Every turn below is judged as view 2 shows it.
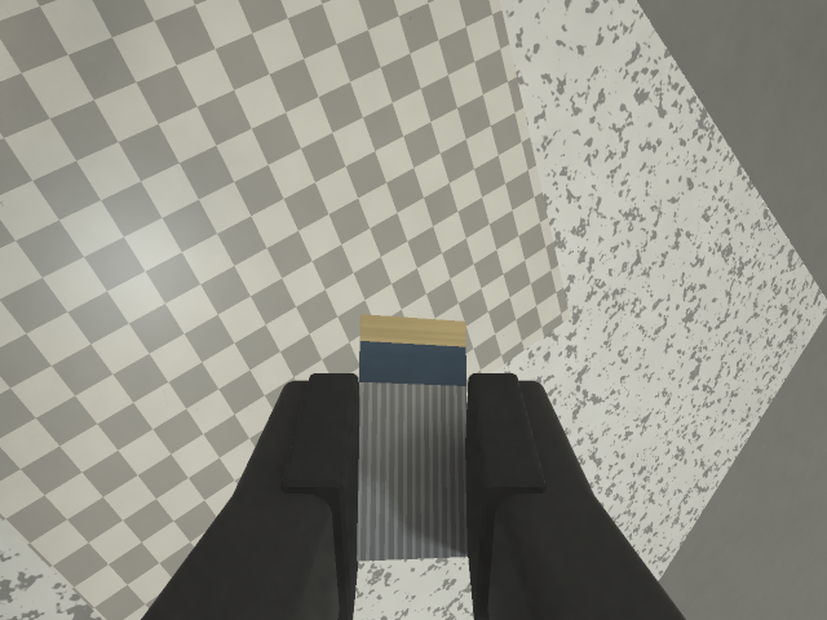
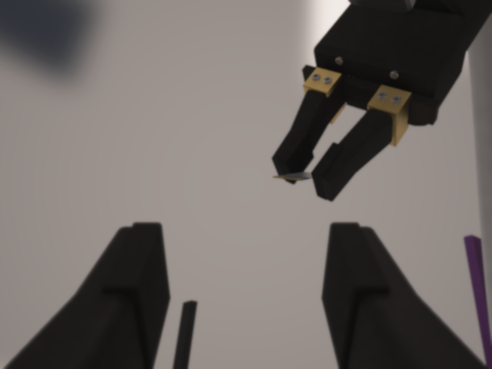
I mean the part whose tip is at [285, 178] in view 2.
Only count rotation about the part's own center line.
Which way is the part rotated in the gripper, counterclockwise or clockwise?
Counterclockwise

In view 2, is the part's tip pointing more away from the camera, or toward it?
Toward

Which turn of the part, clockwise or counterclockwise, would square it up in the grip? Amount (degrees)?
Clockwise, 17°
